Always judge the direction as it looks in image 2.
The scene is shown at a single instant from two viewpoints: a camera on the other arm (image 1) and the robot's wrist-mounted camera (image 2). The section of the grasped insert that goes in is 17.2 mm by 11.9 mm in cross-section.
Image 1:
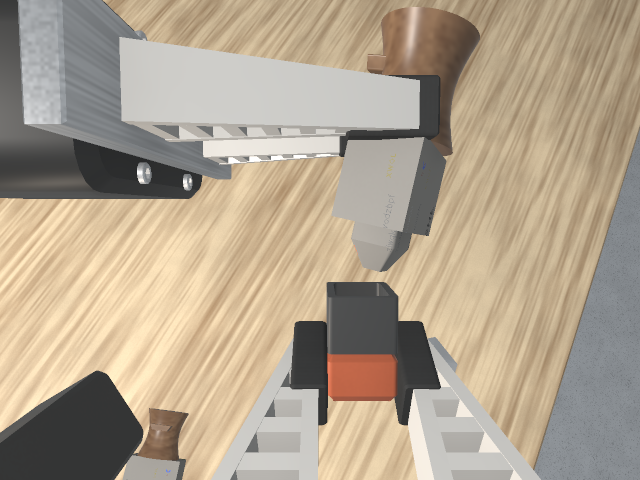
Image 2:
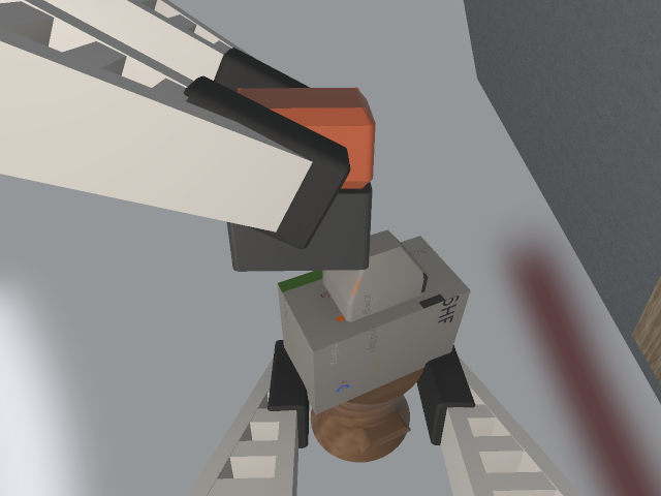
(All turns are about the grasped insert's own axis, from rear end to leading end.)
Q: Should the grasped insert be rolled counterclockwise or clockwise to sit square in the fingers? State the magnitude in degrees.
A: 24.0° clockwise

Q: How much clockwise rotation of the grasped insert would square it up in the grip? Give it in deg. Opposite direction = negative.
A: +24.0
